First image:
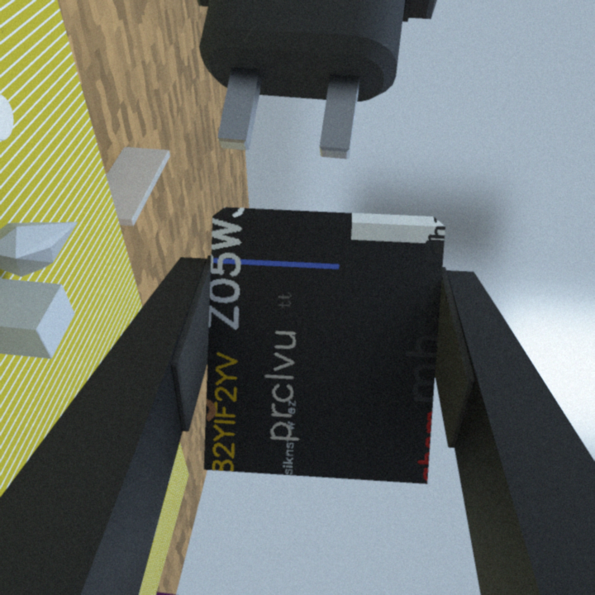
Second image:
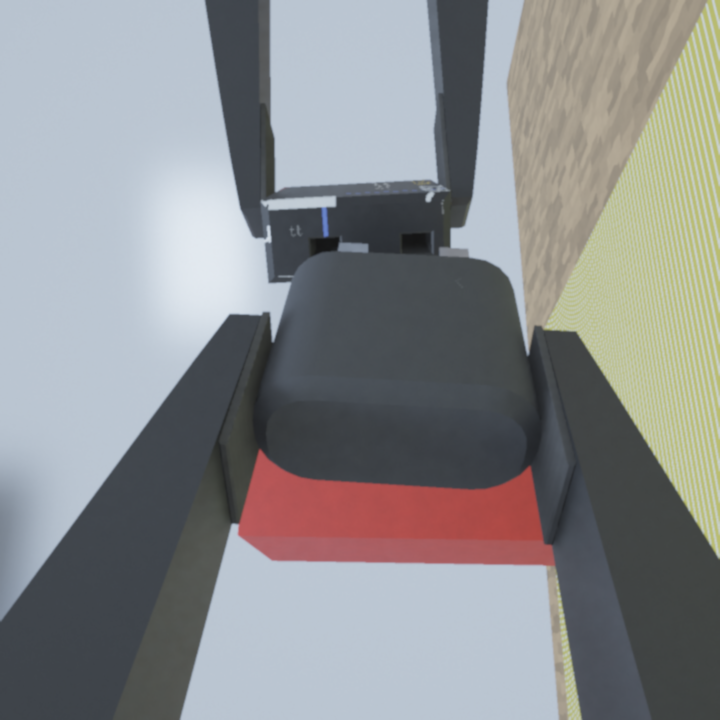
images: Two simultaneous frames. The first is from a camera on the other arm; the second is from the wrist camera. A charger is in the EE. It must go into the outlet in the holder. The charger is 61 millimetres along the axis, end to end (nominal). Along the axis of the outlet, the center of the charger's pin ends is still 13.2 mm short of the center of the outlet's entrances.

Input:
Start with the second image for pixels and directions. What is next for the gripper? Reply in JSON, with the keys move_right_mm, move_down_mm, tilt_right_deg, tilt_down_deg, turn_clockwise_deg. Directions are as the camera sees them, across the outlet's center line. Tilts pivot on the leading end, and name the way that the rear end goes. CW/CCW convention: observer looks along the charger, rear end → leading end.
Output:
{"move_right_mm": -7.0, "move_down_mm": 0.5, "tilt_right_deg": 4, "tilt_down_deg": -19, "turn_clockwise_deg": -5}
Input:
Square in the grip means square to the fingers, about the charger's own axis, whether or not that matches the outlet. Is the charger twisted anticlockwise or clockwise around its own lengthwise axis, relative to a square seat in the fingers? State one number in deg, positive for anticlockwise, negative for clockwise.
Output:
0
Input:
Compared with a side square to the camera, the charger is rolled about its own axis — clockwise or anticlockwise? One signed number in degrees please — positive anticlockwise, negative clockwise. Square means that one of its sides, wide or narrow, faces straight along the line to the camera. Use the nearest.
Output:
-1
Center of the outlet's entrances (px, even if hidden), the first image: x=313, y=214
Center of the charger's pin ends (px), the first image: x=283, y=150
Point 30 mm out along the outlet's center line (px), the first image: x=320, y=70
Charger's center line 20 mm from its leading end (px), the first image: x=296, y=69
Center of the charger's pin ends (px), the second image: x=403, y=252
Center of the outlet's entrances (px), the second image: x=371, y=245
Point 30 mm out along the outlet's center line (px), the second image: x=372, y=268
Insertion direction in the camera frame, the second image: [0.00, -0.30, 0.95]
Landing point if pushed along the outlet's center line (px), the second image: x=400, y=244
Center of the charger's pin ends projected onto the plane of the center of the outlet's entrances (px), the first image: x=280, y=212
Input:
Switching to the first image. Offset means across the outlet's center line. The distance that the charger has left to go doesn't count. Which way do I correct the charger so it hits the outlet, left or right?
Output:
right
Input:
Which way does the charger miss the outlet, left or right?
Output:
left
